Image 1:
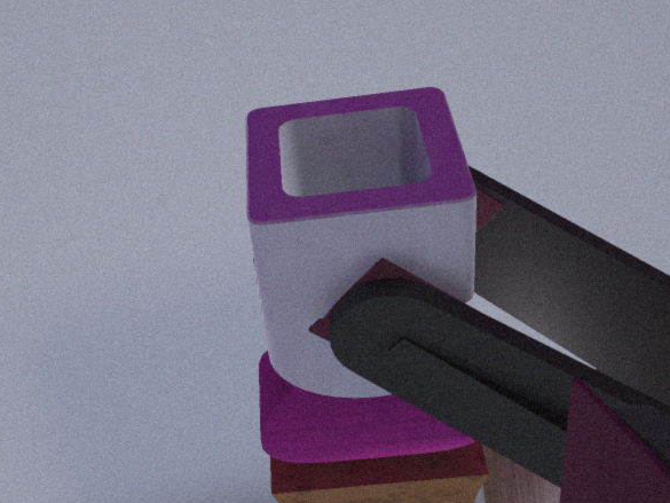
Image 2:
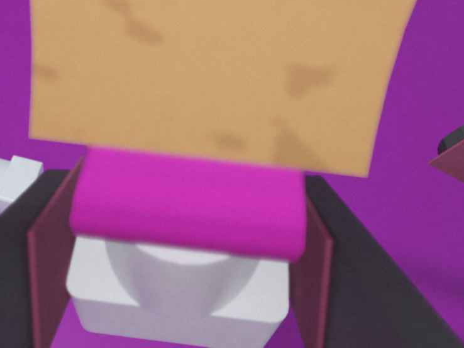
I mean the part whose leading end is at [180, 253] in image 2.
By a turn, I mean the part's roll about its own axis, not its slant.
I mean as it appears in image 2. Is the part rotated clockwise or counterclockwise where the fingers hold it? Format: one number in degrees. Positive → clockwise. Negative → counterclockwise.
4.4

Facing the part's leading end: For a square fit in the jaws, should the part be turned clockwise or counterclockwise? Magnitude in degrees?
Clockwise, 4.4 degrees

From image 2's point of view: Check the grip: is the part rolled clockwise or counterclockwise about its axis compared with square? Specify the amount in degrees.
Clockwise, 4.4 degrees
